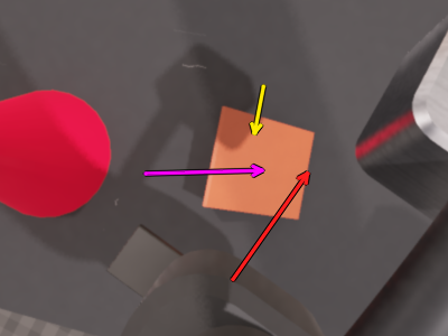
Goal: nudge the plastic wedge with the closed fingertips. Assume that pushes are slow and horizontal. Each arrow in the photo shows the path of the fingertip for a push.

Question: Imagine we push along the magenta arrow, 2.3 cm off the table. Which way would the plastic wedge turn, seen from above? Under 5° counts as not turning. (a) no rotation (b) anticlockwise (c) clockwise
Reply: b
